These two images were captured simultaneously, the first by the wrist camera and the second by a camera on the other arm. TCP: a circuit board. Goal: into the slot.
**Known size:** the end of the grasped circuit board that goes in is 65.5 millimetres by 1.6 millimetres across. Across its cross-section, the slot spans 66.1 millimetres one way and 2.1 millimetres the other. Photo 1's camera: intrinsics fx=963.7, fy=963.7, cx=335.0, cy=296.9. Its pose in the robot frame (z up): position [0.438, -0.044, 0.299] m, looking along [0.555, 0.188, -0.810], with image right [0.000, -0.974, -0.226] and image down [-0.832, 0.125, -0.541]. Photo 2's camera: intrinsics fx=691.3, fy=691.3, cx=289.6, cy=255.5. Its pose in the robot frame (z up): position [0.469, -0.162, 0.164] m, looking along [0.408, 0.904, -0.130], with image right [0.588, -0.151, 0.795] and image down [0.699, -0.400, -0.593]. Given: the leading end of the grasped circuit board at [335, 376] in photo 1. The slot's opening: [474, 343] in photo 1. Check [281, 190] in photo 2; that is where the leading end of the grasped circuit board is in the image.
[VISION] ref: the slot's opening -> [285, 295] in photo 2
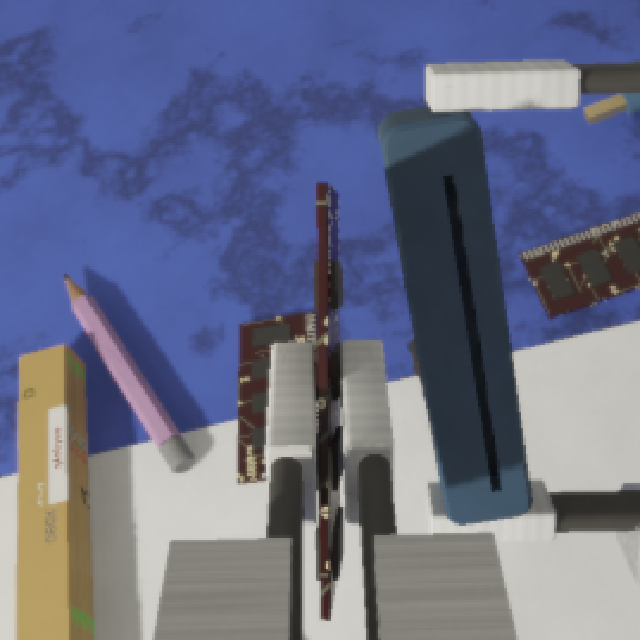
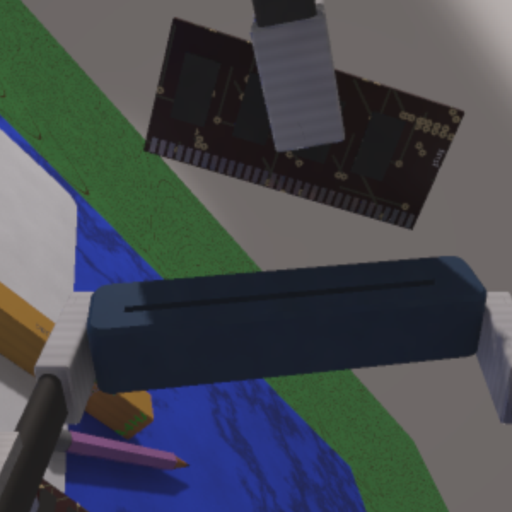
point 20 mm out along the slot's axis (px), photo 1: [489, 388]
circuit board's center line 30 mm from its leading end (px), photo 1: [323, 403]
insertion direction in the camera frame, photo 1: [0.01, -0.35, 0.94]
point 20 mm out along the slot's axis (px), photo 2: [284, 210]
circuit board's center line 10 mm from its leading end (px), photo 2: [294, 152]
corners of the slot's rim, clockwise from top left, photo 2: [128, 306], [431, 279], [434, 284], [127, 312]
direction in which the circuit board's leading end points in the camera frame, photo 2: [-0.30, 0.84, 0.46]
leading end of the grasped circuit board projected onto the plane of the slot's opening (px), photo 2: [281, 234]
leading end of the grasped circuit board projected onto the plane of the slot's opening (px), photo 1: [336, 351]

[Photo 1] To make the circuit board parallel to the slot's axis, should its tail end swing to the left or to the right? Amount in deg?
0 degrees

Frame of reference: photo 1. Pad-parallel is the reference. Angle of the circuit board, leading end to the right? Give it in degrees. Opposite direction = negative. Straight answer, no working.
4

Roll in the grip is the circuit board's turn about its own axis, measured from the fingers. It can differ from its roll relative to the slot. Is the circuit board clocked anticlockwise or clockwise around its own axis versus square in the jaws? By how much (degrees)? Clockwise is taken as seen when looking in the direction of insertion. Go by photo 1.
clockwise, 1 degree

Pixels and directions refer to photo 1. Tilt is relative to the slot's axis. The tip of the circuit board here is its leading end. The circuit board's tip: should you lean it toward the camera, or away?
toward

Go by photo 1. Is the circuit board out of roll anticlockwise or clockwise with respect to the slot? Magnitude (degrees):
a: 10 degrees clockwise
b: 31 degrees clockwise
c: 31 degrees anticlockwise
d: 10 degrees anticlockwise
a

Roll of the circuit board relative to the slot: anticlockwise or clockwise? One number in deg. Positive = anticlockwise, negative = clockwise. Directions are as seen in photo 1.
-10

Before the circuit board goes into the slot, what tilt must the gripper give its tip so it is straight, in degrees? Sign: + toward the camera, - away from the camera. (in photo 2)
-2°

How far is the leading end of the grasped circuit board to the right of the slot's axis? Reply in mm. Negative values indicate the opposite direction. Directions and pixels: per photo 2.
-0.7

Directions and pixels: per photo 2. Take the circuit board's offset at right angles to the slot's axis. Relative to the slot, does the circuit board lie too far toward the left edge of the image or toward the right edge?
It lies too far toward the left edge.

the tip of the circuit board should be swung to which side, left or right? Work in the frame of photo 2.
right

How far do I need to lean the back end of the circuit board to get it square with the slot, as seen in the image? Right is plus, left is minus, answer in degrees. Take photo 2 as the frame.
-18°
